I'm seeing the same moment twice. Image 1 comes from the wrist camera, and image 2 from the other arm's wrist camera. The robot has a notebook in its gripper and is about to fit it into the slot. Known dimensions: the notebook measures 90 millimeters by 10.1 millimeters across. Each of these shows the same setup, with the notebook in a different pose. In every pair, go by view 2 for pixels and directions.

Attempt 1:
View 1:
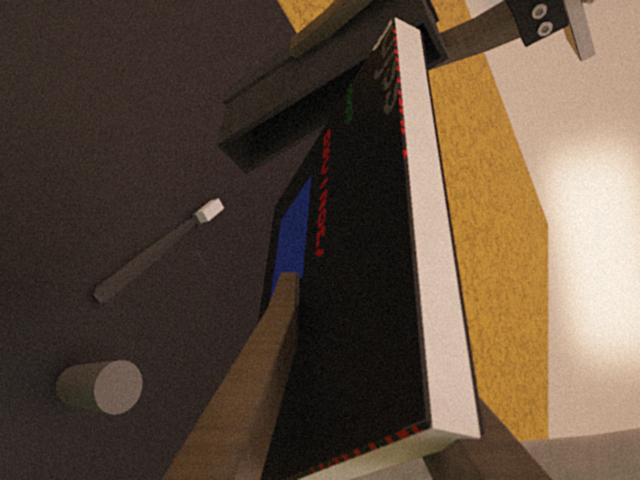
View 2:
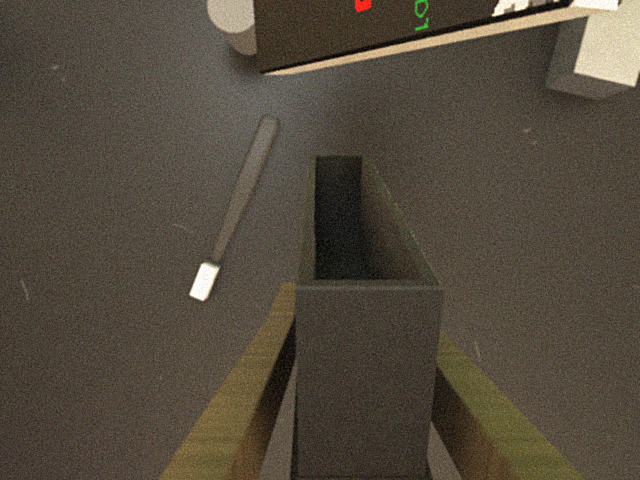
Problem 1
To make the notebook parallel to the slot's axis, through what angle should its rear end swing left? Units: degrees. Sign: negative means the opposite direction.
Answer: -3.2

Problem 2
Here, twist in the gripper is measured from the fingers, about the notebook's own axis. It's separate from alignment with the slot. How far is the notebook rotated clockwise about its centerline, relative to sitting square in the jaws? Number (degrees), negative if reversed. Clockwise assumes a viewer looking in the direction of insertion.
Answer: 24.0

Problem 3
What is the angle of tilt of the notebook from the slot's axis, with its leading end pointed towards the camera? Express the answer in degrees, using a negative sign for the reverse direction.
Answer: 4.6

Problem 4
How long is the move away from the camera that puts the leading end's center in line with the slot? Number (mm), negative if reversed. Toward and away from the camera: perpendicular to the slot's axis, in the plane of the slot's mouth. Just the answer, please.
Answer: 7

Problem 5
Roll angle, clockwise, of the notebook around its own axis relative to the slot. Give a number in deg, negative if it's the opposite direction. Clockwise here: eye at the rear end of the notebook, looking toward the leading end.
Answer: -29.9

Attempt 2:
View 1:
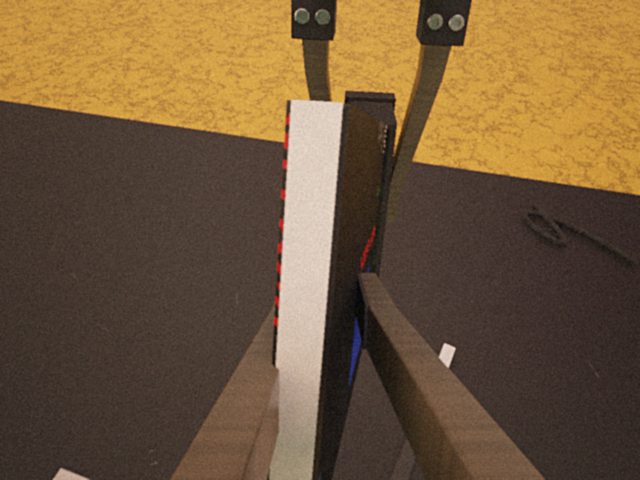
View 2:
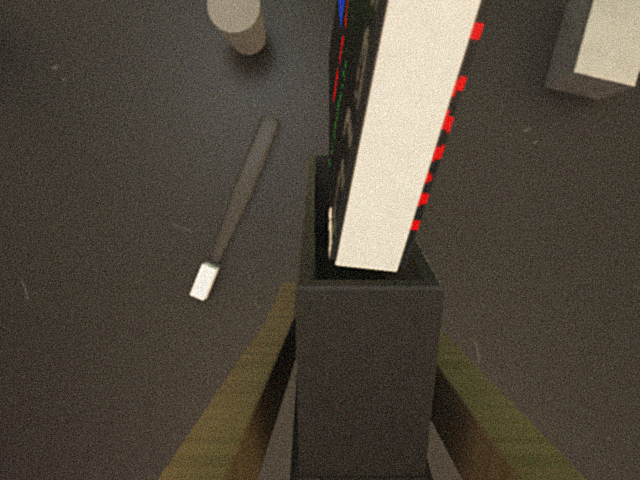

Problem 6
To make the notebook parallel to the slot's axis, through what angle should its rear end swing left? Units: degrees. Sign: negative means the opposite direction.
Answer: 8.5

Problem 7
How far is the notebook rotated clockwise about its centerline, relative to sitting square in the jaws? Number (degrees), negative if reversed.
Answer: 3.6

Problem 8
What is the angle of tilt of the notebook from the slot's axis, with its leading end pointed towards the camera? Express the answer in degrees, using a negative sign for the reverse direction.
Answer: -16.8

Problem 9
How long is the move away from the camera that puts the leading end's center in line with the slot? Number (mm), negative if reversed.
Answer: 8

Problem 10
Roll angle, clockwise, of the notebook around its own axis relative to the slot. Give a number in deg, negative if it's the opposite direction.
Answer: 0.0

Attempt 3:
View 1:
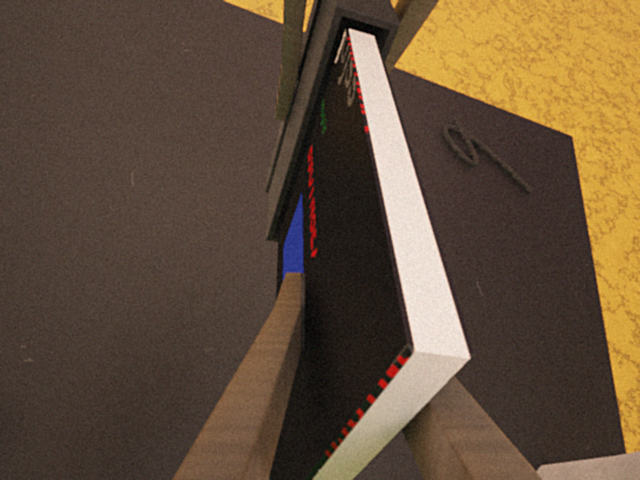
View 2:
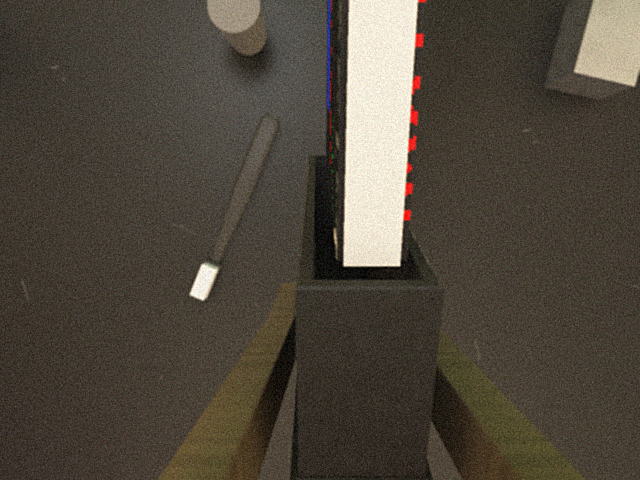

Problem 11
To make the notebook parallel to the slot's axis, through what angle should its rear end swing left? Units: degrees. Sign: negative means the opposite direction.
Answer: 0.0

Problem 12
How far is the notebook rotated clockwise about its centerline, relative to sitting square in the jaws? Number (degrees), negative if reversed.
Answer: 14.9

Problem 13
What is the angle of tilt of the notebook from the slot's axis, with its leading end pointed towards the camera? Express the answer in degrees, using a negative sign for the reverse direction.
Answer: 0.1

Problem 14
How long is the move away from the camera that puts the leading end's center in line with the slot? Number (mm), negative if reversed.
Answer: 0

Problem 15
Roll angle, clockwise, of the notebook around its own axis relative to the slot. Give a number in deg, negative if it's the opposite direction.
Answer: 0.0

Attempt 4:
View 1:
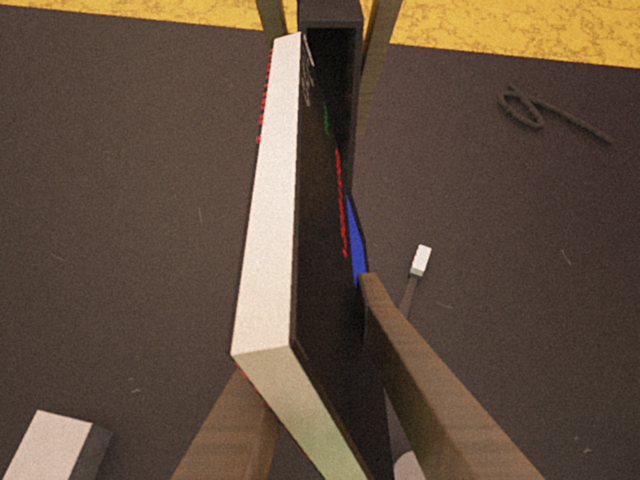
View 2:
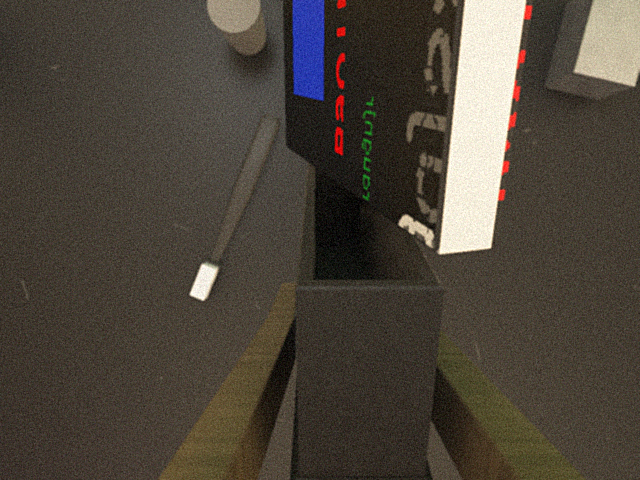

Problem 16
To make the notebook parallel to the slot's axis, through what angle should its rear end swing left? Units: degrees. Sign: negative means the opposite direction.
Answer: 0.2

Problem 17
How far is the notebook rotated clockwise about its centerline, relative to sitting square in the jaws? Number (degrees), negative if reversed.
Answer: -17.4

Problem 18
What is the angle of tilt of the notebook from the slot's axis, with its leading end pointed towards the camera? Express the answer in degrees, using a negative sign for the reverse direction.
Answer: 0.0

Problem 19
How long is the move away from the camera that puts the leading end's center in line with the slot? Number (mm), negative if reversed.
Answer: 3

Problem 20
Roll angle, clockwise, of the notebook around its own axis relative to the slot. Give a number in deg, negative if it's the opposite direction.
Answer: -16.4
